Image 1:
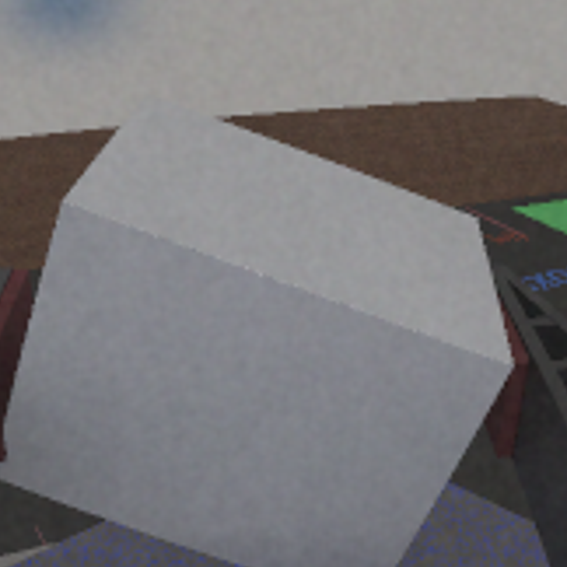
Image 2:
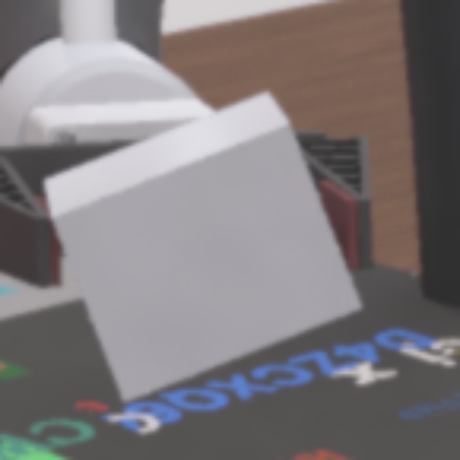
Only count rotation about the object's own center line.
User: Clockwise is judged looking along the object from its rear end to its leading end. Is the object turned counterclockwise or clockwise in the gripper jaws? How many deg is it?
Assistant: clockwise, 20 degrees
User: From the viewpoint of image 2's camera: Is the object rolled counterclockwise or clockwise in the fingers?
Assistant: counterclockwise
